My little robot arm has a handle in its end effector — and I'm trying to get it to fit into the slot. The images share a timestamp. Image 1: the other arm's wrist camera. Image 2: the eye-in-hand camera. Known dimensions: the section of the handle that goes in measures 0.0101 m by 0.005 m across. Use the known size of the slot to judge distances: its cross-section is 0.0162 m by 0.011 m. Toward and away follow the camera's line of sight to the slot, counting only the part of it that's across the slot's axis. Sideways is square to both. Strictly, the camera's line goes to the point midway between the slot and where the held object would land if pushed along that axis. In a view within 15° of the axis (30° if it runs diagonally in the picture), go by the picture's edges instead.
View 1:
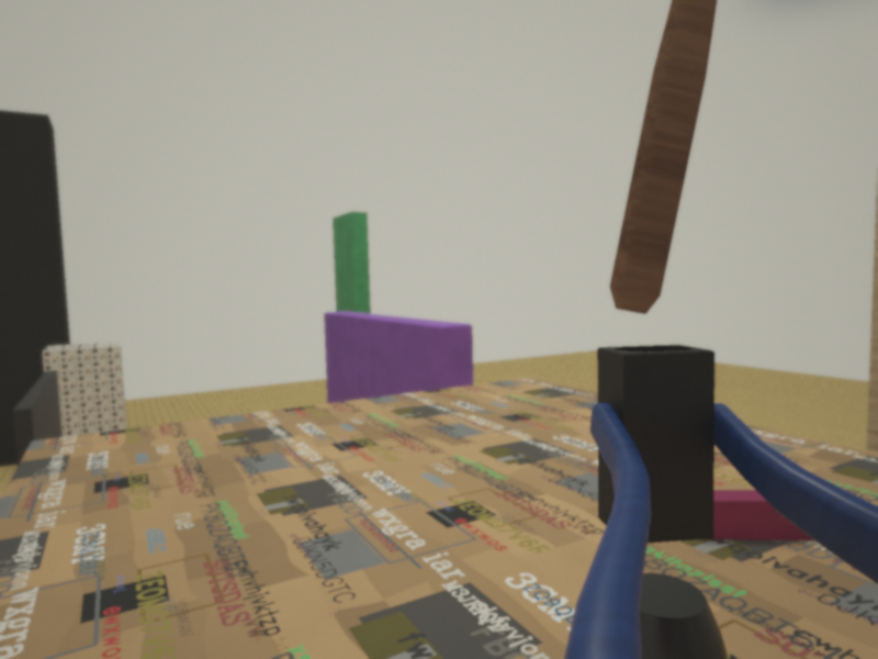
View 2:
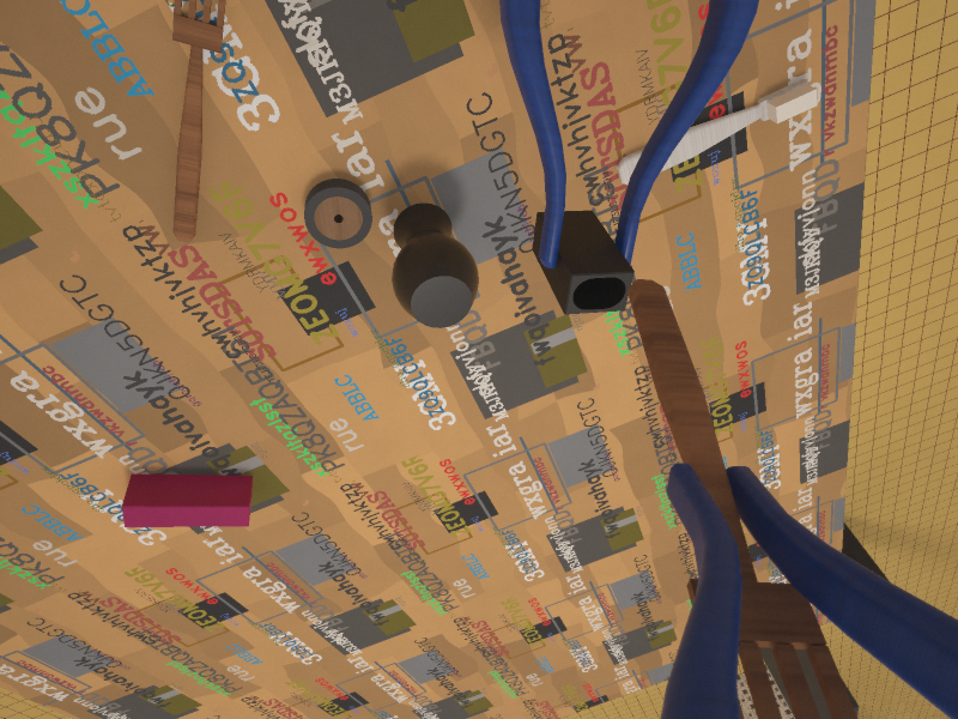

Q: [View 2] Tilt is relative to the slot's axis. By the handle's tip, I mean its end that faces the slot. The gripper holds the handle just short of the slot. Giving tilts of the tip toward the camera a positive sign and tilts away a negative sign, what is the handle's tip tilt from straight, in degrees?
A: -8°
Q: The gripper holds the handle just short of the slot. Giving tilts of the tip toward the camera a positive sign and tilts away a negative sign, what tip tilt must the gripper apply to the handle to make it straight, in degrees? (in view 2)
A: +8°
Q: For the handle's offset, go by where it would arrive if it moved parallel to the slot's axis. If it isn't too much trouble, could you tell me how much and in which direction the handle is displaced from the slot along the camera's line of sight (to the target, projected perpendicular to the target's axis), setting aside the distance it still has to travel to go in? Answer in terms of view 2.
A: 1 mm toward the camera
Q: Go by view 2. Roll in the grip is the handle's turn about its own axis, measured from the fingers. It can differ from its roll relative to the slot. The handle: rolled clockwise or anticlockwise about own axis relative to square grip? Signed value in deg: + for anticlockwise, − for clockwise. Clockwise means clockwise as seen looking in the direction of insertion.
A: 0
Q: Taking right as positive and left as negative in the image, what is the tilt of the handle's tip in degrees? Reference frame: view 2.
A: 9°
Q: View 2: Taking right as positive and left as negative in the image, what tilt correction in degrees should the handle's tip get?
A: -9°
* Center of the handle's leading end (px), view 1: (630, 311)
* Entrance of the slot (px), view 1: (653, 348)
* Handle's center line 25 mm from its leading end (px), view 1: (657, 183)
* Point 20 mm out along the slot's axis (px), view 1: (653, 253)
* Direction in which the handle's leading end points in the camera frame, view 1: [-0.18, 0.98, 0.05]
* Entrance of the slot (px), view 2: (599, 293)
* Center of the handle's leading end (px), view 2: (643, 284)
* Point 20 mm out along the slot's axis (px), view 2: (623, 335)
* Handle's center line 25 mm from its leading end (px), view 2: (662, 338)
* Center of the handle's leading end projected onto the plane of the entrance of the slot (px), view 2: (632, 268)
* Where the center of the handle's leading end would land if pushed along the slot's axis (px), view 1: (630, 354)
